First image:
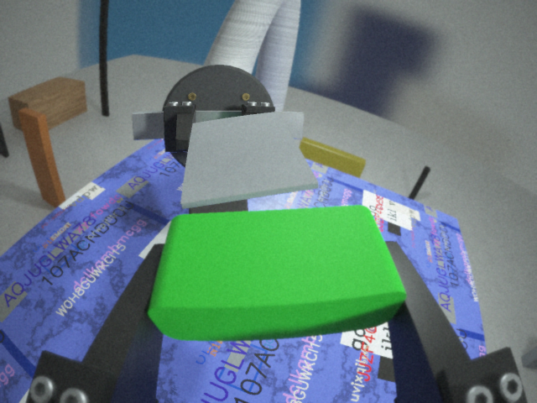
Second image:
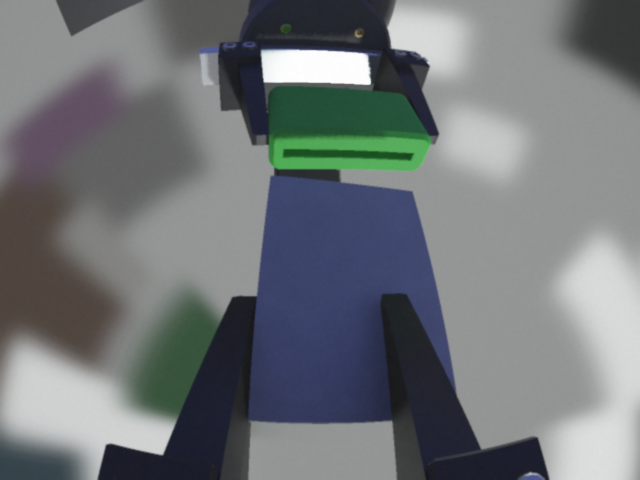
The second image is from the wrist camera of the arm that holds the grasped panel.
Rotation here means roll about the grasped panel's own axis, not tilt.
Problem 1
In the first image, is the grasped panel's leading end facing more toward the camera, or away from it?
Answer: toward

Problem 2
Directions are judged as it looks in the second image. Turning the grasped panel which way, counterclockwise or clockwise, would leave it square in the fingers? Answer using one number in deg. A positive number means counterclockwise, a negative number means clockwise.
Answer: +9.2
